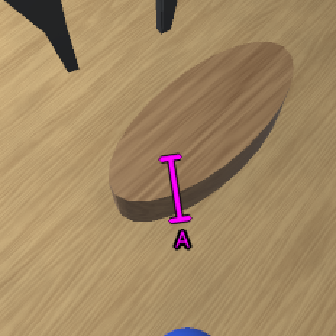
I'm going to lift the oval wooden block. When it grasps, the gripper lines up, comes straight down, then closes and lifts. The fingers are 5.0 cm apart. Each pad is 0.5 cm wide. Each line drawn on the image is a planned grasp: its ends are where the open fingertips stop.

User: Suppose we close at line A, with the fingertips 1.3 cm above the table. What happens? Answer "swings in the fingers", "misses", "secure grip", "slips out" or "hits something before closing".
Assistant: hits something before closing
